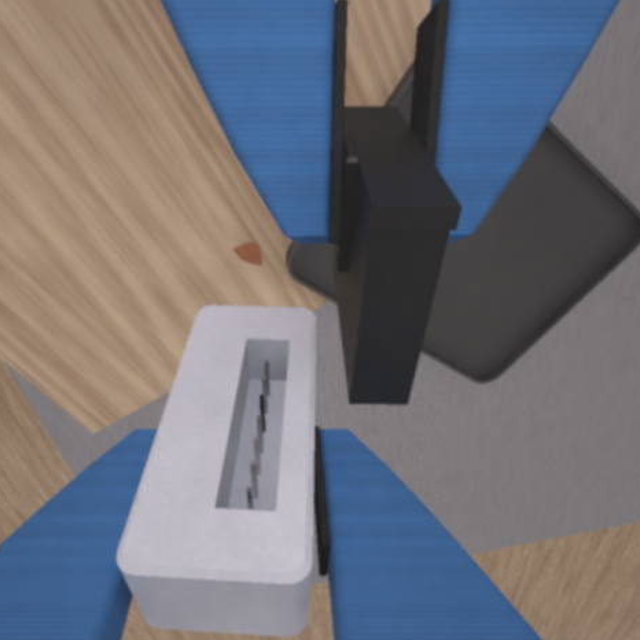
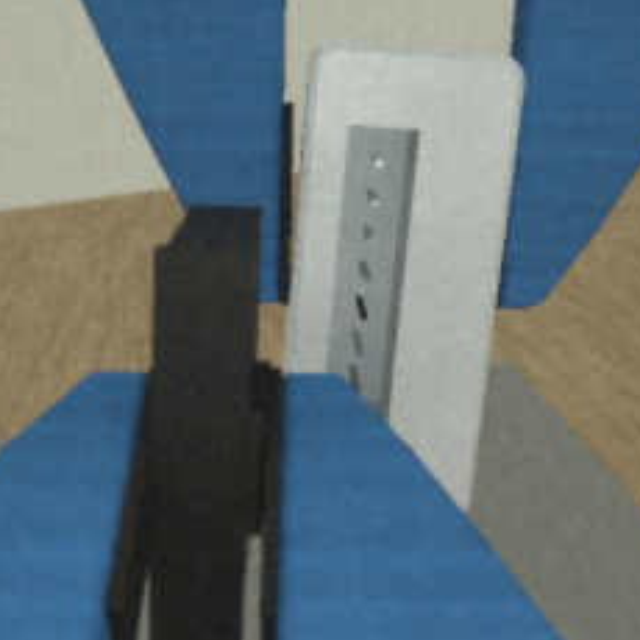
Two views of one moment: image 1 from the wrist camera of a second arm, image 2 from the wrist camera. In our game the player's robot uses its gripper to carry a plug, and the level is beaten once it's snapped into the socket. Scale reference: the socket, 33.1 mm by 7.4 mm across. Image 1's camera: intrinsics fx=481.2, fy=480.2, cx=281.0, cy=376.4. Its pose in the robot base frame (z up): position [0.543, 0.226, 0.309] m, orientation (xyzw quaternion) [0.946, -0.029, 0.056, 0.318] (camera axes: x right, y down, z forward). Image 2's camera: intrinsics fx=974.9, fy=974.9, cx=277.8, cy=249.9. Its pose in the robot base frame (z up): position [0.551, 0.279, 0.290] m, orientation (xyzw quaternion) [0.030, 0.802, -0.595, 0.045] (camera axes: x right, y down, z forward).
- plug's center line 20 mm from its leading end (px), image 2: [203, 455]
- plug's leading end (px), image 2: [223, 368]
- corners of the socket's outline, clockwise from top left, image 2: [348, 124], [420, 130], [387, 430], [320, 425]
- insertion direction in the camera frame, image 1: [0.01, 0.74, 0.67]
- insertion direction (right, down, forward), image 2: [0.02, -0.20, 0.98]
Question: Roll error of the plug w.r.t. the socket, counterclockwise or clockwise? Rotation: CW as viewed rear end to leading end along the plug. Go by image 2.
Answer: counterclockwise
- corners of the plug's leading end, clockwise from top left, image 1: [332, 267], [373, 267], [407, 406], [348, 405]
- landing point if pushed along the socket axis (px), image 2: [229, 337]
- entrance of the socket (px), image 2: [368, 282]
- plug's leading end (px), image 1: [363, 324]
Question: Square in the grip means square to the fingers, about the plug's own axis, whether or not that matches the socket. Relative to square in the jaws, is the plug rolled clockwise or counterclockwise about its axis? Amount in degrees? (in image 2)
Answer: clockwise, 2°
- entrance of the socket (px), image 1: [258, 409]
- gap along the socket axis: 10.4 mm
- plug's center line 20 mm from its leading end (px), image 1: [382, 178]
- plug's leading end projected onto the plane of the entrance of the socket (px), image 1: [355, 379]
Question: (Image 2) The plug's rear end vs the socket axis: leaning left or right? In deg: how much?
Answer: 0°
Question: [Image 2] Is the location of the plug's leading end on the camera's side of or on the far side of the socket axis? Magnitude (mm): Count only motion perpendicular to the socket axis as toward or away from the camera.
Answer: far side, 5.8 mm
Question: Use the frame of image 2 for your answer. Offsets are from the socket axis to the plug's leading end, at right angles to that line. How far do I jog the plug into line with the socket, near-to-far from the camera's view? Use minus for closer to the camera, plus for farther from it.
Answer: -5.8 mm
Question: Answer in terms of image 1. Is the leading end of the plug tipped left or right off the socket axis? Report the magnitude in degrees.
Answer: 0°
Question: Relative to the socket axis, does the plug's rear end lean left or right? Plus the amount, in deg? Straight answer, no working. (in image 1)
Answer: 0°
